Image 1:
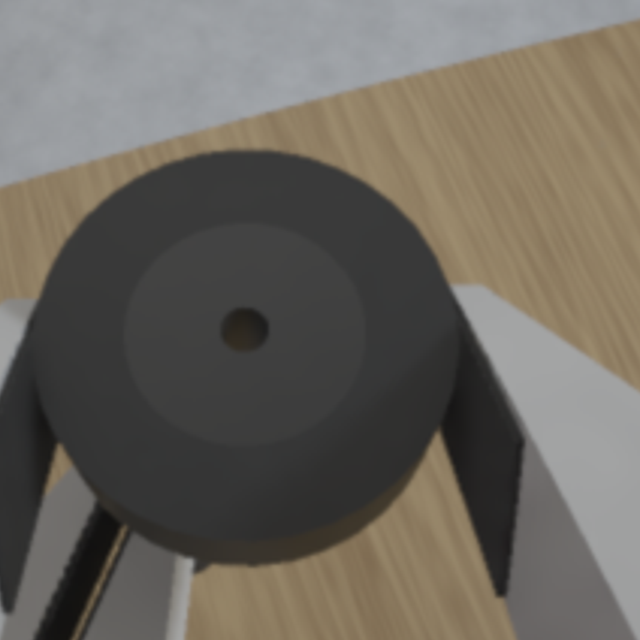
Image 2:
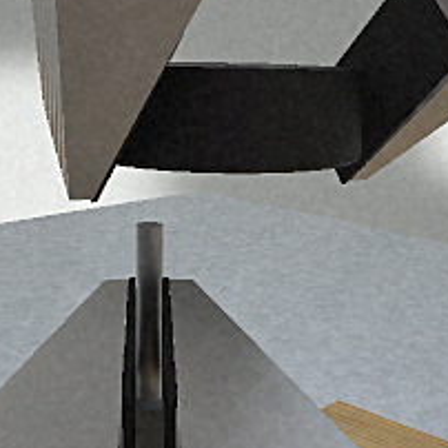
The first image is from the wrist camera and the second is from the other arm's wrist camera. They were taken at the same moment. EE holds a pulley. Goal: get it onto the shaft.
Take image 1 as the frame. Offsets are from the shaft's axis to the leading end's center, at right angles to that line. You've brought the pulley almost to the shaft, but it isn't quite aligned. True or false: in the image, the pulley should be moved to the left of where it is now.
True
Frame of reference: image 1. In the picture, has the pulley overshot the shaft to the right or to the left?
It has overshot to the right.
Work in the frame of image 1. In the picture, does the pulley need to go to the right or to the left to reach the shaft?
It needs to go to the left.
